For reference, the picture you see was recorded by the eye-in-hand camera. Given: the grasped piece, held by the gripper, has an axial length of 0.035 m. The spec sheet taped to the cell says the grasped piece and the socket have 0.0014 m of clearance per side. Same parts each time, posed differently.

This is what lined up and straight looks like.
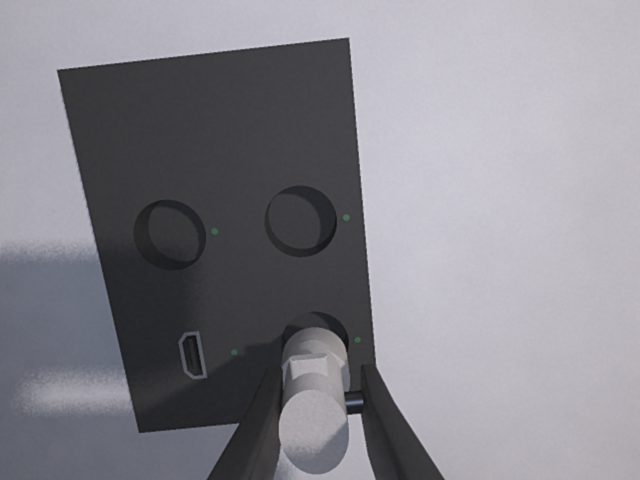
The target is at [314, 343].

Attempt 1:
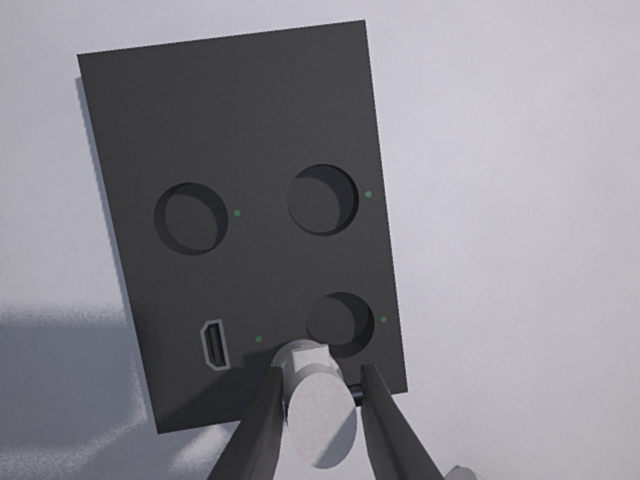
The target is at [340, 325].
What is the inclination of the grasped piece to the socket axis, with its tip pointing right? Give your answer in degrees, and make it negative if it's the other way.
-7
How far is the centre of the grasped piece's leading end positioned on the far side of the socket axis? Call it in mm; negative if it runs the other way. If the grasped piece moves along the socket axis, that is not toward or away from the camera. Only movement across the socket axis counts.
9

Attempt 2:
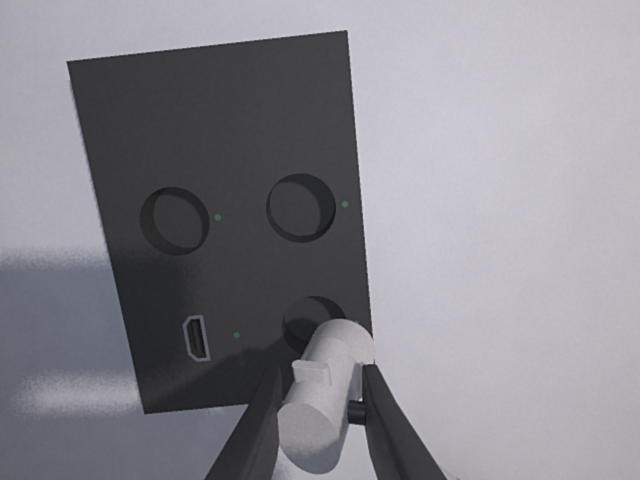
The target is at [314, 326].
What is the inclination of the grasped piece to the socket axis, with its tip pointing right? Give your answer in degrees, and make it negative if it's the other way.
18
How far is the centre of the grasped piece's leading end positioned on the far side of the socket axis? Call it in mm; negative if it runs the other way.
0

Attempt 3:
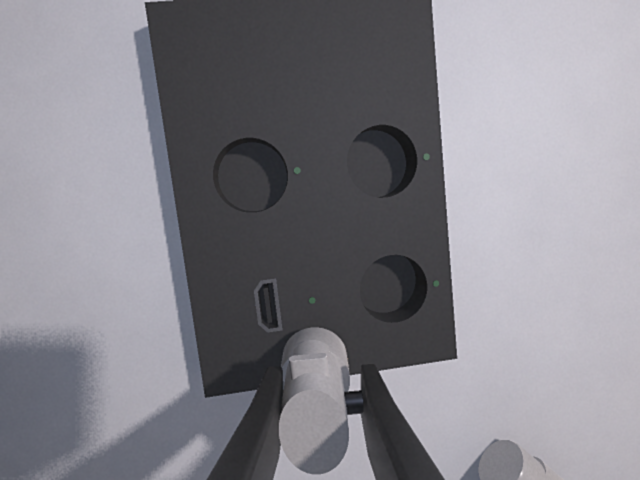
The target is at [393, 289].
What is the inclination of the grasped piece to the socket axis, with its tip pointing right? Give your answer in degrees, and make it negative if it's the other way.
6
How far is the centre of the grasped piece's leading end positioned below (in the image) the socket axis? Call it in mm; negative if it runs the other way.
19

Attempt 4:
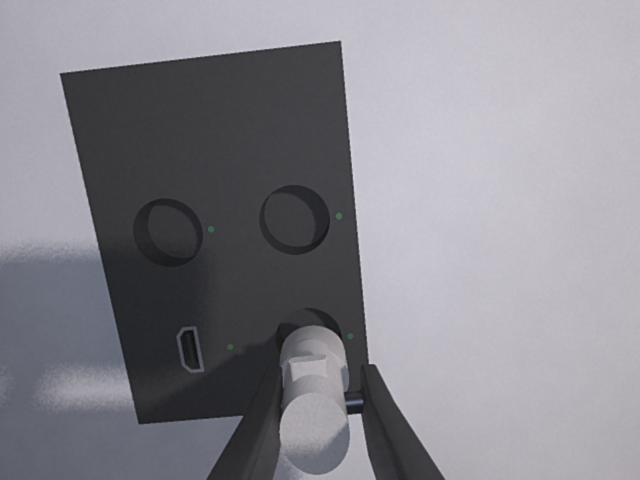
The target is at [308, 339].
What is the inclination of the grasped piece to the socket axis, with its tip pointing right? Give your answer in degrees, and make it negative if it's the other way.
-3
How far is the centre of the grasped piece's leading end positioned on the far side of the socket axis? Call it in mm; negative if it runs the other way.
-1

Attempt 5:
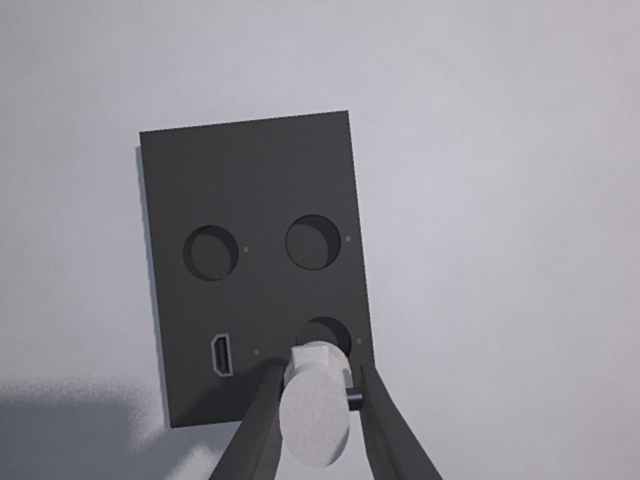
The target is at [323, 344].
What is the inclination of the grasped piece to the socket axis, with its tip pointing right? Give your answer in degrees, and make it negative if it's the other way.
1
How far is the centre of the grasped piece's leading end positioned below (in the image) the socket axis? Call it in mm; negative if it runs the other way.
-1
